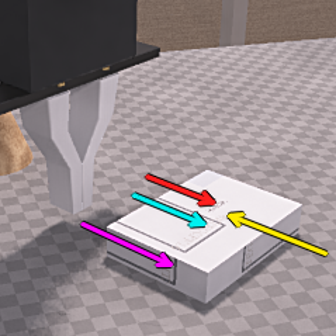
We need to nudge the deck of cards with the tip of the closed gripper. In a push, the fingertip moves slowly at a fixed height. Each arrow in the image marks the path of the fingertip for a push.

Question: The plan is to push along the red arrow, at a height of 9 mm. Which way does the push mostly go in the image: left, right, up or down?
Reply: right

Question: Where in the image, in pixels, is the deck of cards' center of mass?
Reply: [206, 229]

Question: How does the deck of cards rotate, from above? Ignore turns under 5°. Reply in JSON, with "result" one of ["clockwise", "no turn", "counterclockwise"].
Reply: {"result": "clockwise"}
